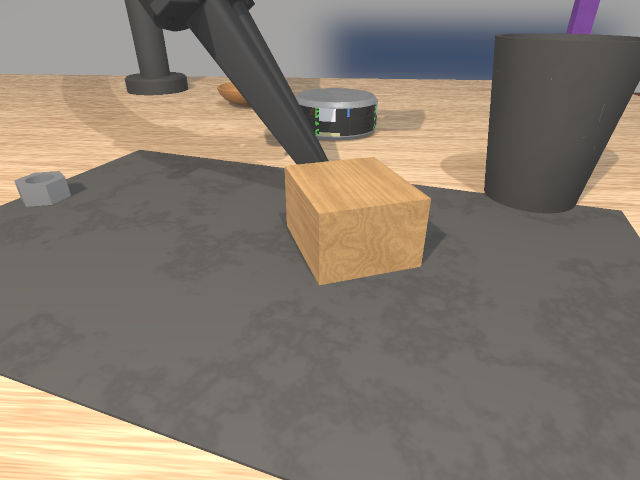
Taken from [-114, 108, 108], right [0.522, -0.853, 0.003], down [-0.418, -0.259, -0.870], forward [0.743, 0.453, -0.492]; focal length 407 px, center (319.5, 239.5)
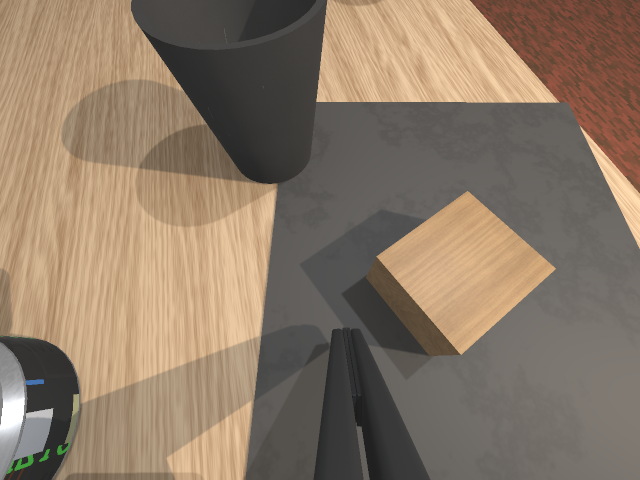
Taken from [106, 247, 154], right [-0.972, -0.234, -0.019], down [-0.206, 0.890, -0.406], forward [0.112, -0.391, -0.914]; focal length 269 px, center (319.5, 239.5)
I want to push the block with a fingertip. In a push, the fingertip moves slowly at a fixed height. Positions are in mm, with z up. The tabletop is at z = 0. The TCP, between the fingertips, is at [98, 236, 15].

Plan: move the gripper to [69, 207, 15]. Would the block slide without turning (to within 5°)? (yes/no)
yes
